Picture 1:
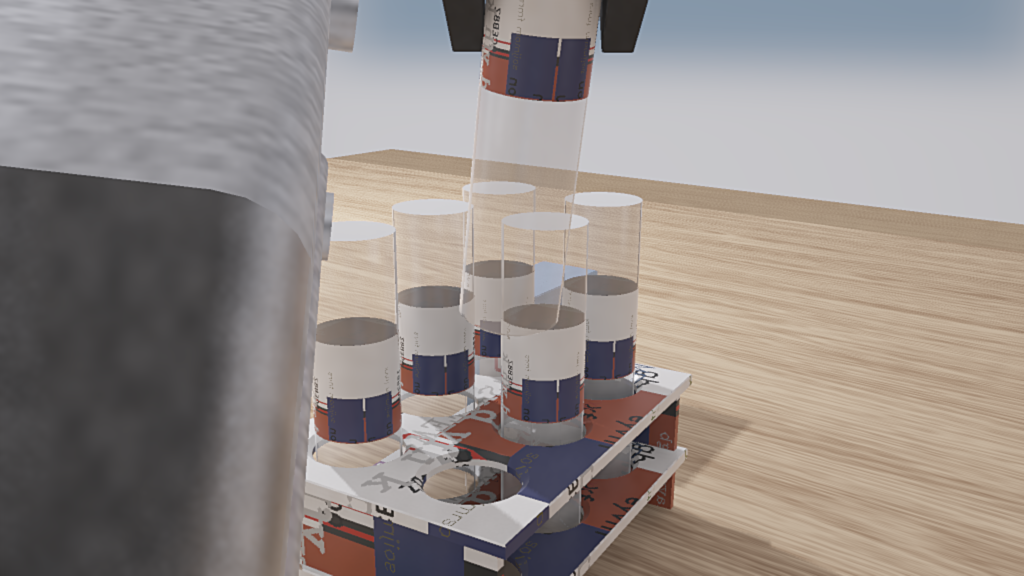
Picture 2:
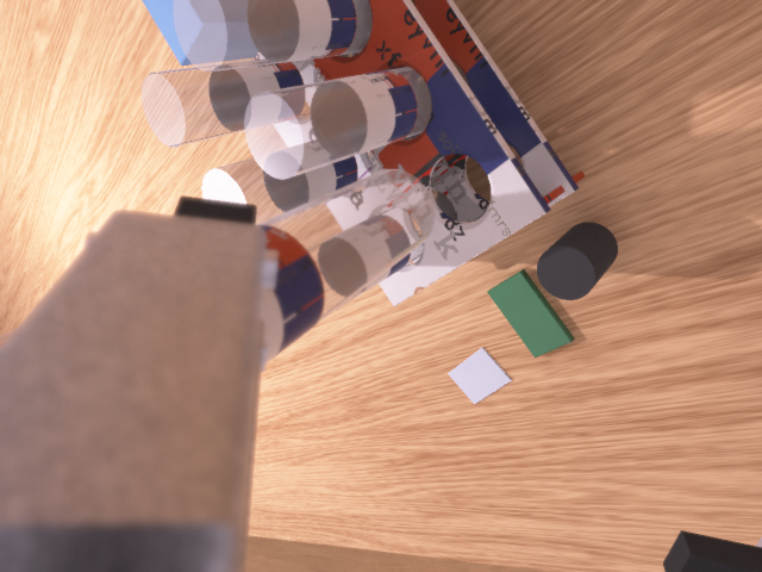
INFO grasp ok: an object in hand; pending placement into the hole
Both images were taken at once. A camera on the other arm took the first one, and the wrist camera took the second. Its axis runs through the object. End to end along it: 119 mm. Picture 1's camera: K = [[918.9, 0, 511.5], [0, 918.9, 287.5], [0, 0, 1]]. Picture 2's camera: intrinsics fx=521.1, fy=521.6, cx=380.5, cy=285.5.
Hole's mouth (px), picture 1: (472, 476)
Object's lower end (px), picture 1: (508, 315)
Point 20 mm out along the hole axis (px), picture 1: (471, 410)
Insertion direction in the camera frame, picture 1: [0.00, 0.96, 0.28]
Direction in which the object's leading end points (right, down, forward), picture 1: [-0.10, 0.91, 0.40]
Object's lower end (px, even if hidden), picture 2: (397, 210)
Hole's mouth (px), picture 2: (456, 191)
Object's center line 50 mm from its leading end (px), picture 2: (301, 266)
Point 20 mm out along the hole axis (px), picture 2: (428, 205)
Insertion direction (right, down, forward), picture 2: [0.60, -0.39, 0.69]
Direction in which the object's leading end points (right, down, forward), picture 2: [0.47, -0.38, 0.79]
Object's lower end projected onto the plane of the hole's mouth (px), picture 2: (472, 172)
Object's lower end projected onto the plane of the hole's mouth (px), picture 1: (507, 482)
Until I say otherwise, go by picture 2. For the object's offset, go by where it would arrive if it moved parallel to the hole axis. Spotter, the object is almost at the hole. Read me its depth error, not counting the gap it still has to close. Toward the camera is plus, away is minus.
+10 mm
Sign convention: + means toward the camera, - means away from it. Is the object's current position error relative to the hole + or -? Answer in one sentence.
The error is +.
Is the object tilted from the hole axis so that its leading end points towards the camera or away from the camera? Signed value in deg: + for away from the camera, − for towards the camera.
+9
